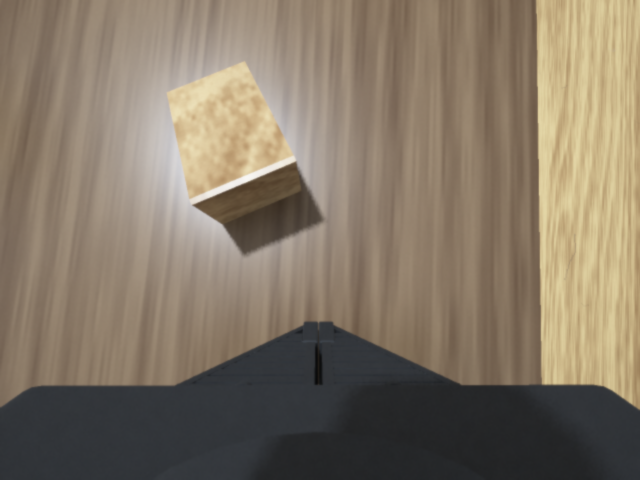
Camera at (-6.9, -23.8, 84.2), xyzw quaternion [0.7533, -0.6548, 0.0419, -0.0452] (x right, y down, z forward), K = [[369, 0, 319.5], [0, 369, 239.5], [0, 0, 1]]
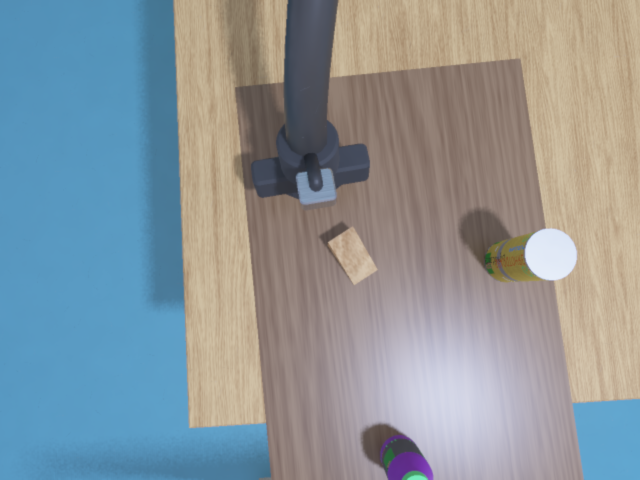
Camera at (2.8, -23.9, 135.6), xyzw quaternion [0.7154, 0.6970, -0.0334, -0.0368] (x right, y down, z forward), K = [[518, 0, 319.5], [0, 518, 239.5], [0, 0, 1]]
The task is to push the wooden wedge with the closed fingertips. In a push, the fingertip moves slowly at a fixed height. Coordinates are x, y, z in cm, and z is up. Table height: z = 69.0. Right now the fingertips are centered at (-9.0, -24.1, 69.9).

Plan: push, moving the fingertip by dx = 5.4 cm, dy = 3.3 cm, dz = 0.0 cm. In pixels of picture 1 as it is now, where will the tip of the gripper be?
(254, 190)

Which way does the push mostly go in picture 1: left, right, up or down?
up

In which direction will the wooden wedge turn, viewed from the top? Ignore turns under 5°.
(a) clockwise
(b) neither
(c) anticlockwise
b

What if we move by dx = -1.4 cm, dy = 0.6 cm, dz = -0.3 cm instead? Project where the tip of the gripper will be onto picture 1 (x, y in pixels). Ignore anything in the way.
(297, 374)
